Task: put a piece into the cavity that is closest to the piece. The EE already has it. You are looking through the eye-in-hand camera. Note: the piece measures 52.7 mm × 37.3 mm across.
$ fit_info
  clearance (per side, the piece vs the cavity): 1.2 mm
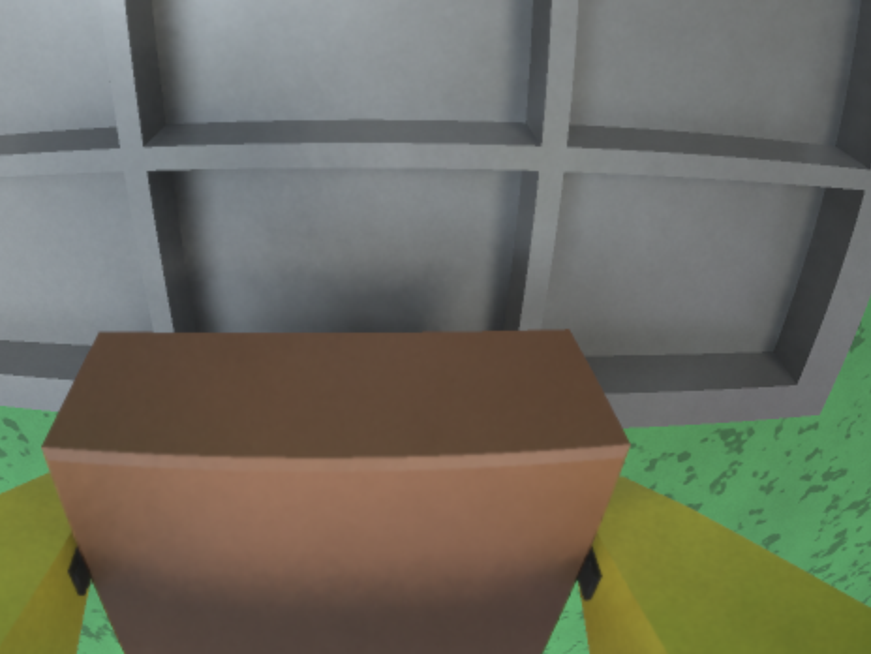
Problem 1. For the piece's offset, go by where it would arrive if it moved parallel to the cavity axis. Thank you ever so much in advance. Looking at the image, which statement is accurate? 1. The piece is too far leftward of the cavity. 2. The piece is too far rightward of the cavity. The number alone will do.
2
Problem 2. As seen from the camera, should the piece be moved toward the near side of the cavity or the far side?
near
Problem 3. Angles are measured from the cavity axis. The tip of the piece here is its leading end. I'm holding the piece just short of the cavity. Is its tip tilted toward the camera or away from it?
Away from the camera.
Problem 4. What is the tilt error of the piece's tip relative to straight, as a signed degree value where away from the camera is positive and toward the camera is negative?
+3°
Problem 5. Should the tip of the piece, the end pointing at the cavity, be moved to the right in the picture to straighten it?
Yes
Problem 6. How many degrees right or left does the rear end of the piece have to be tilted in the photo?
4° left.
